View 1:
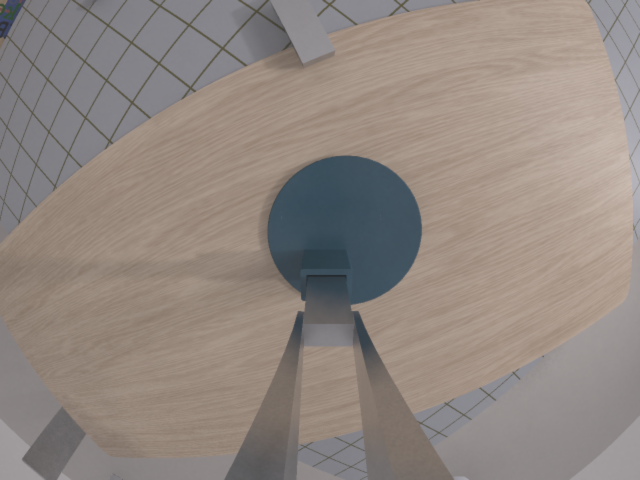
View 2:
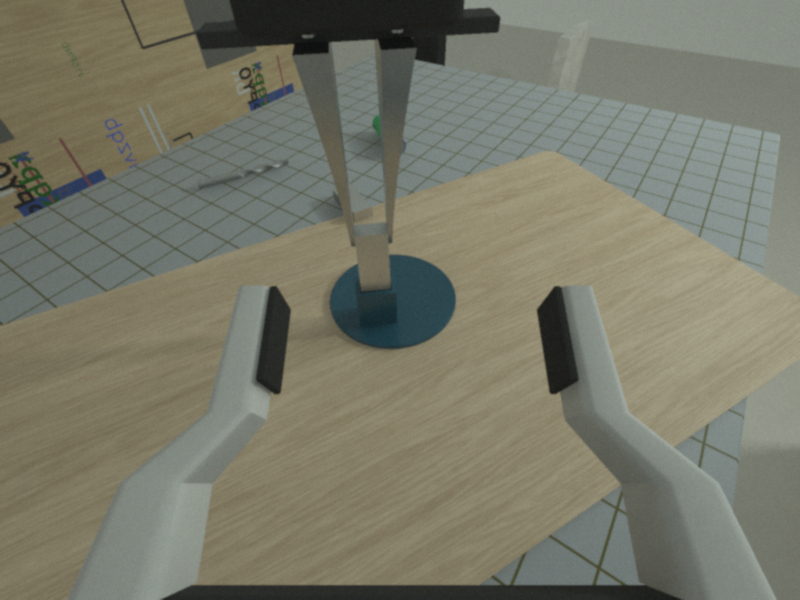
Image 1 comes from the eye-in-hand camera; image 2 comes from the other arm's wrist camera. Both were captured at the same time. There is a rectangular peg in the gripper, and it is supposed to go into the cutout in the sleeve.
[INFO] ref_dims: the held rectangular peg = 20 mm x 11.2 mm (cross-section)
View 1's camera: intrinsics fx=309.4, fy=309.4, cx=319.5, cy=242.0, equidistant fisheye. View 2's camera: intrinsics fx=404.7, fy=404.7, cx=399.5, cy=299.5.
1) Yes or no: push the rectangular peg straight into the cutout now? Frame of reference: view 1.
Yes. It's lined up and straight, so slide it straight in.
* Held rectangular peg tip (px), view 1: (326, 285)
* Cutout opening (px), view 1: (326, 285)
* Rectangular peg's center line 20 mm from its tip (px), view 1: (327, 303)
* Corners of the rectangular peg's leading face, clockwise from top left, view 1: (307, 276), (345, 276), (344, 294), (308, 294)
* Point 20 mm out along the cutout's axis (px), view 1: (327, 303)
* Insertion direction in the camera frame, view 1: [0.00, -0.30, 0.95]
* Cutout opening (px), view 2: (375, 284)
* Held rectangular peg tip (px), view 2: (375, 284)
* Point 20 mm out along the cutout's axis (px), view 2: (373, 263)
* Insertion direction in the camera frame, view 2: [0.02, 0.68, 0.74]
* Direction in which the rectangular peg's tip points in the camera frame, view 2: [0.02, 0.68, 0.74]
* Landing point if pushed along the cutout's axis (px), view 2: (375, 284)
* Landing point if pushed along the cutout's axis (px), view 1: (326, 285)
